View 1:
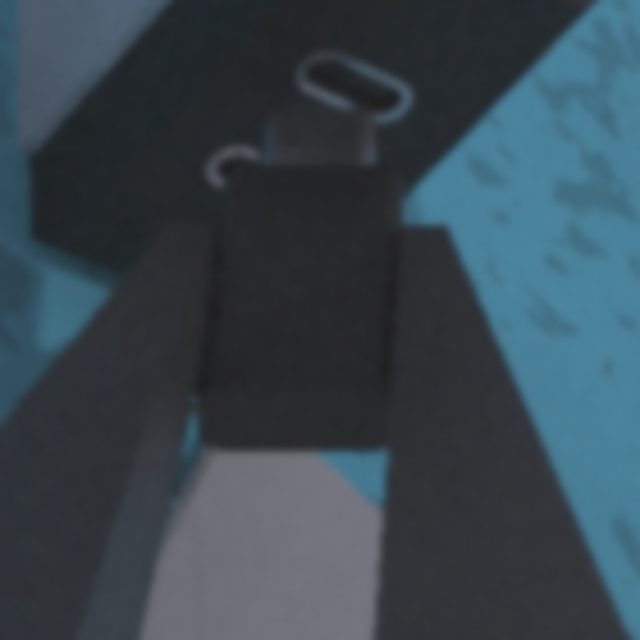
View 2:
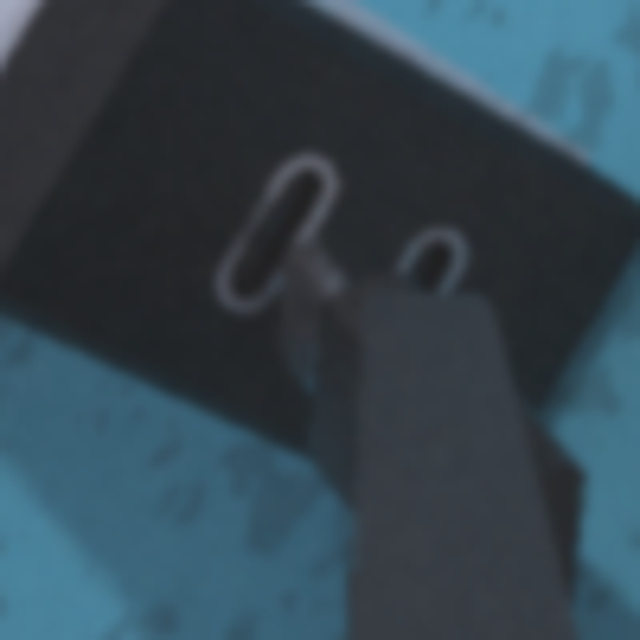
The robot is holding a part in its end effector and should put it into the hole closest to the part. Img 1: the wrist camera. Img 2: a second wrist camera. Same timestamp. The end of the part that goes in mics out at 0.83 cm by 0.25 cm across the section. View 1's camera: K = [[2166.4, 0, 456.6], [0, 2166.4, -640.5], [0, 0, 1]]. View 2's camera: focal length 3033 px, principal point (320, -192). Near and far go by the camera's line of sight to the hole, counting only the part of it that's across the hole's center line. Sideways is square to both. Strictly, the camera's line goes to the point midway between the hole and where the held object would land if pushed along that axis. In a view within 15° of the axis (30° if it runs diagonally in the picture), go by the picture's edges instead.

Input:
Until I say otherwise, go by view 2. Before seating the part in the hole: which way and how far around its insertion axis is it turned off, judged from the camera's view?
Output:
counterclockwise 40°

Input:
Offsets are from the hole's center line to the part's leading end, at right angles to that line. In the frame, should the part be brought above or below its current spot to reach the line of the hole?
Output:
Above

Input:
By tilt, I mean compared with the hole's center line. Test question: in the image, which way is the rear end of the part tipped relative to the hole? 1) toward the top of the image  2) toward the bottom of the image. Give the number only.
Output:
2

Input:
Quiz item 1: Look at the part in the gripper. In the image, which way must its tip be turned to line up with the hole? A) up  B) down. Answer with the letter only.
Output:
B

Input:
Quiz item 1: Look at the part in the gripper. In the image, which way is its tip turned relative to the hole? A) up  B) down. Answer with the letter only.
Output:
A

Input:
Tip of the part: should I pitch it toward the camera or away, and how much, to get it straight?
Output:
Away, 8°

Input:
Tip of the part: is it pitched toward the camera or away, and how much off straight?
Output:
Toward, 8°

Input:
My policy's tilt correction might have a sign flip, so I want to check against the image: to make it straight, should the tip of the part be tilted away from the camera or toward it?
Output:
The tip should be tilted away from the camera.

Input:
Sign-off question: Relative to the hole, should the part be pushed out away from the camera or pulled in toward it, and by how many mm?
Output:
In toward the camera, 2.2 mm

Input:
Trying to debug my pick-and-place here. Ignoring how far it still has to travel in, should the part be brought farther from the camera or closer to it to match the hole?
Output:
Closer

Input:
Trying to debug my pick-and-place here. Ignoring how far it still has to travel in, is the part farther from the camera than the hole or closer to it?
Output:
Farther
